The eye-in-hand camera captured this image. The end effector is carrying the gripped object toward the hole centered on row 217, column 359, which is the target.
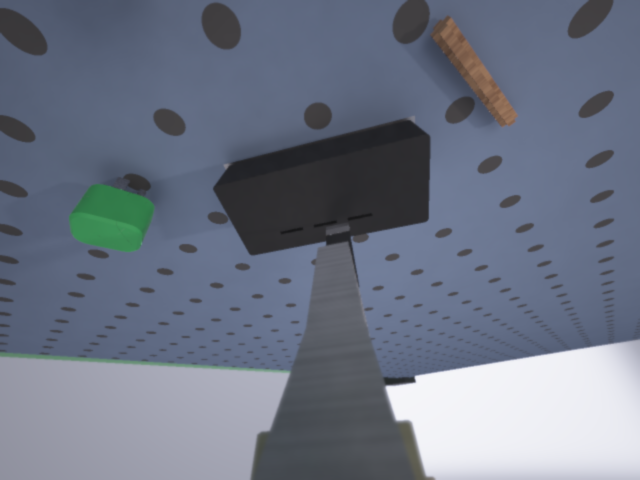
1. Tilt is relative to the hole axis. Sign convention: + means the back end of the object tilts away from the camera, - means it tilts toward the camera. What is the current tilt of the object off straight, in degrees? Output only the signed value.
-10

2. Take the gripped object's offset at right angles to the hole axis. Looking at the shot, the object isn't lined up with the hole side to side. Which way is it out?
Left

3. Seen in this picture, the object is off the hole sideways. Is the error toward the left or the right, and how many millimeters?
Toward the left, 13.9 mm
